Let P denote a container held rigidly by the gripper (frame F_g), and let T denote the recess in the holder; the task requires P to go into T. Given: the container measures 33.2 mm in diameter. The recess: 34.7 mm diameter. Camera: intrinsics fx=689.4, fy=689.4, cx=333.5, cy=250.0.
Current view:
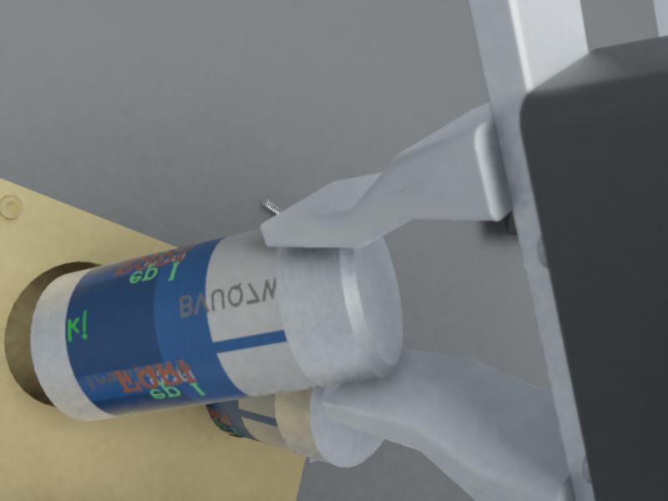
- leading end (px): (78, 346)
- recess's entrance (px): (79, 334)
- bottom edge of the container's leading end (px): (77, 412)
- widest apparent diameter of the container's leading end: 130 px
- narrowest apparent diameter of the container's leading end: 88 px
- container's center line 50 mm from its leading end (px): (279, 308)
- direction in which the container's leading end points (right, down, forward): [-0.93, 0.20, 0.31]
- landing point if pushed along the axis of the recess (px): (62, 342)
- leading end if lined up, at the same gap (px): (95, 337)
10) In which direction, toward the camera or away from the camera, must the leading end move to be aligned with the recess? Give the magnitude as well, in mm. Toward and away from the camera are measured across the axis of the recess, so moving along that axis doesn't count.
away, 3.4 mm
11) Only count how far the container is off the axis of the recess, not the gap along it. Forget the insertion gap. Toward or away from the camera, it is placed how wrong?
Too much toward the camera
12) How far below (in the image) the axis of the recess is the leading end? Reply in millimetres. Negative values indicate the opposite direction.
2.7
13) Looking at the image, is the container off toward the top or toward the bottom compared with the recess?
It's off toward the bottom of the image.
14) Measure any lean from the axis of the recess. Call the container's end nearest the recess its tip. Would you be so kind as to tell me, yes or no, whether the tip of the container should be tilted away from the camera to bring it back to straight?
Yes
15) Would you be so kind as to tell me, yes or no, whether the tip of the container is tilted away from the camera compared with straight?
No
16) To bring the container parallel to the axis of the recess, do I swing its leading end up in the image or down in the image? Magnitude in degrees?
up, 18.8°
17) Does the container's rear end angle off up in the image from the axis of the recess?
yes
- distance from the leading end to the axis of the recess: 4.4 mm
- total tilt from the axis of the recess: 27.2°
